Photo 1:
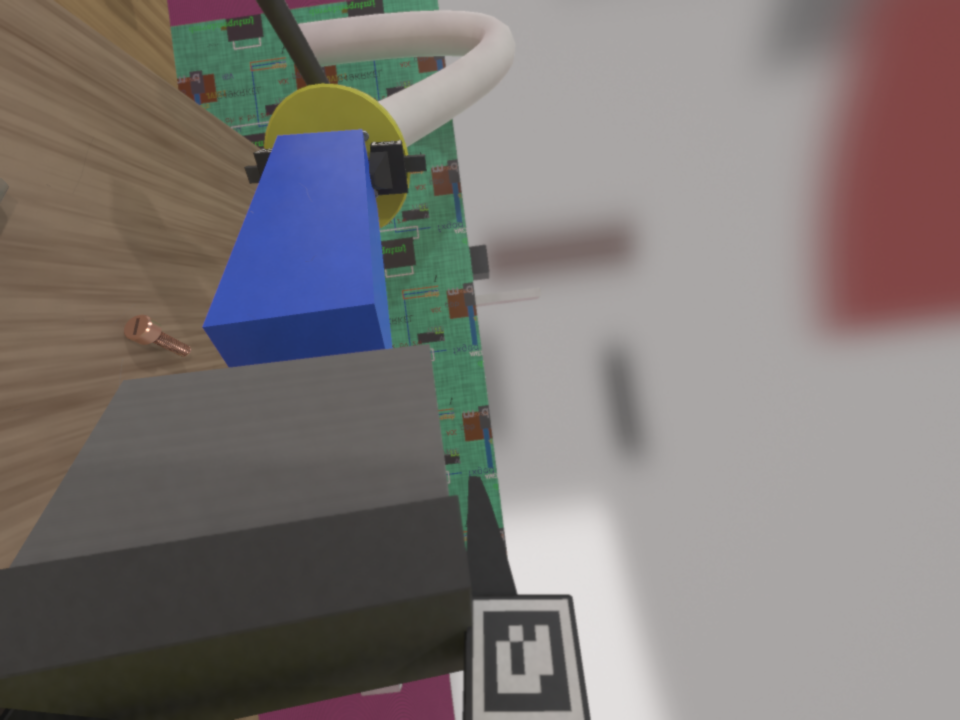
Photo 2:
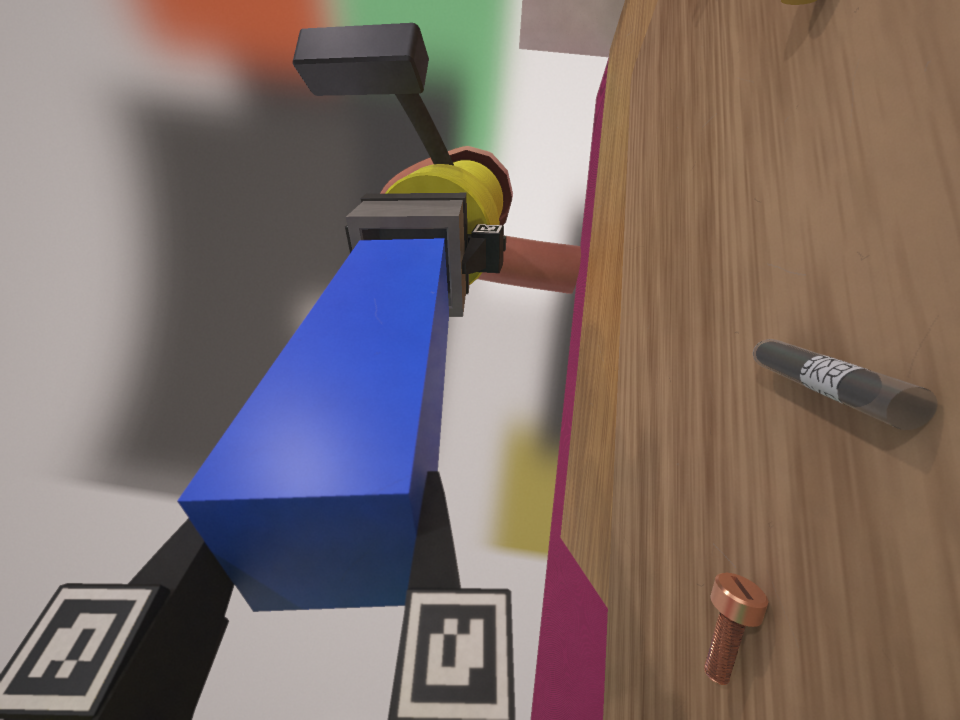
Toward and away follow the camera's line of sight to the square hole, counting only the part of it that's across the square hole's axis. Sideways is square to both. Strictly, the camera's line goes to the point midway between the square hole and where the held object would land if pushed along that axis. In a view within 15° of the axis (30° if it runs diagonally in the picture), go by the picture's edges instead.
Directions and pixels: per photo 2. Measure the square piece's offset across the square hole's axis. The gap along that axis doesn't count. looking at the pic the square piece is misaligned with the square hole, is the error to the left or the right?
to the right

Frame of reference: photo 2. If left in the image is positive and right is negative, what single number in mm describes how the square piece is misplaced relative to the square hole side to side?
-1.1 mm

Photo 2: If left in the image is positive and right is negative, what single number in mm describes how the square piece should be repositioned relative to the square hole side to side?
+1.1 mm

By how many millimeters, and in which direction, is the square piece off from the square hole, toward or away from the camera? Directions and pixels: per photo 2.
5.0 mm toward the camera

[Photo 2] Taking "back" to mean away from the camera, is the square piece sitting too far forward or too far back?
too far forward

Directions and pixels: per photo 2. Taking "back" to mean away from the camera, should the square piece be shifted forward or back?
back

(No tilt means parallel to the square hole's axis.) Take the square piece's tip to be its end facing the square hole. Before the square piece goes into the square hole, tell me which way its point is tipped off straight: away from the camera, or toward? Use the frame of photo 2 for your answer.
Away

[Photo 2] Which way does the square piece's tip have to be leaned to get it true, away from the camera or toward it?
Toward

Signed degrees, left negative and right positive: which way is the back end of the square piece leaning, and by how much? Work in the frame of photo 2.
+3°
